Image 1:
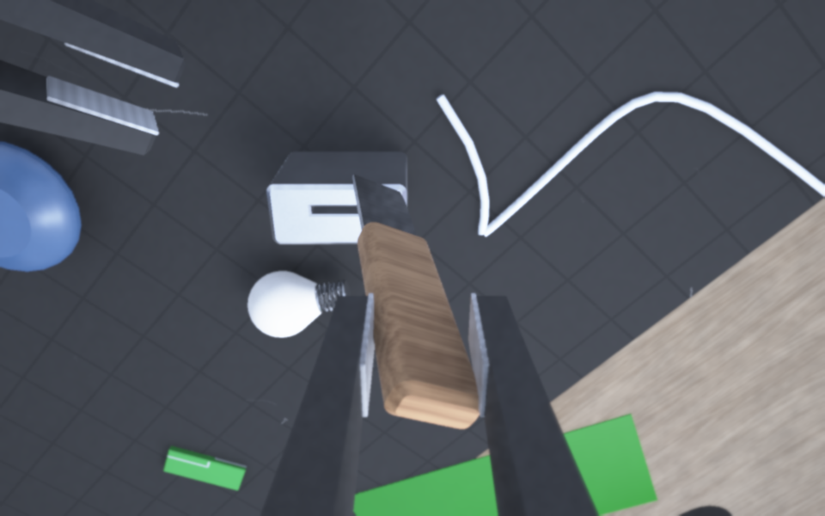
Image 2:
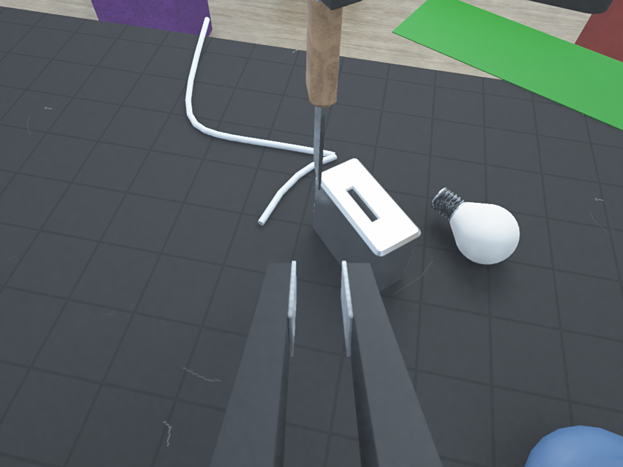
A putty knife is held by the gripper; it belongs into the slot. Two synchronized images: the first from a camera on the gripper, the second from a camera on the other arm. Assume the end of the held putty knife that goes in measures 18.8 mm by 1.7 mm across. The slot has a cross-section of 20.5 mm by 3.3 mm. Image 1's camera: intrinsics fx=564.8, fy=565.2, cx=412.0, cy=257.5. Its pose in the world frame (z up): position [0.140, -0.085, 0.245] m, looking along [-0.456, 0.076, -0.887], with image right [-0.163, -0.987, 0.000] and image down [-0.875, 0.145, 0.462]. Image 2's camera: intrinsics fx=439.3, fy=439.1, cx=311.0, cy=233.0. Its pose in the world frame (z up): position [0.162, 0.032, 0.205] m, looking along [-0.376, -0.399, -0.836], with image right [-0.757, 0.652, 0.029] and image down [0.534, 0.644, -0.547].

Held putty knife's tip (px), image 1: (376, 183)
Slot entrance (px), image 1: (337, 210)
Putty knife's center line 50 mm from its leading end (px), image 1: (397, 260)
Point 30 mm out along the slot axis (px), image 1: (326, 245)
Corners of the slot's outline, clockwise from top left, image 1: (310, 206), (363, 206), (364, 214), (311, 214)
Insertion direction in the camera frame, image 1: [0.00, -0.46, 0.89]
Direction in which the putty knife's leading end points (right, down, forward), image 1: [-0.17, -0.54, 0.83]
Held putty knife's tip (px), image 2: (317, 176)
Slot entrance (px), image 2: (362, 203)
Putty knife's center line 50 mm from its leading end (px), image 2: (321, 68)
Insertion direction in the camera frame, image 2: [-0.03, 0.55, 0.84]
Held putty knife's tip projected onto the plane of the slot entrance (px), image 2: (316, 192)
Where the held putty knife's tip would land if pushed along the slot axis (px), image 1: (378, 173)
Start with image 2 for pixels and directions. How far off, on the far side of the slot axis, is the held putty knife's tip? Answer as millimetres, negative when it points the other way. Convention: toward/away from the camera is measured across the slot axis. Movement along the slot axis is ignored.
3.1
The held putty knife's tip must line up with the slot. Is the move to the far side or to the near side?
Near side
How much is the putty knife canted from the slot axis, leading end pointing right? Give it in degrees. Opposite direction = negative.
2
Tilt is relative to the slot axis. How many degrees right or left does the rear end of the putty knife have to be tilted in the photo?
2° right.
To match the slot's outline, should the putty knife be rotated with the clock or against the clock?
against
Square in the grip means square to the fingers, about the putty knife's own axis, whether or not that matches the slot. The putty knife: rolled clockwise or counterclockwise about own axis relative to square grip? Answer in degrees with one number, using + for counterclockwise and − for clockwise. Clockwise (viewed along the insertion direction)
-26
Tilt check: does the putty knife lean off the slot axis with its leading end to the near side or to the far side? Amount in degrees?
Near side, 11 degrees
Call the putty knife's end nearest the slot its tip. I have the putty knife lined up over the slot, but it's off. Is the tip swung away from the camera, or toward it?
Toward the camera.
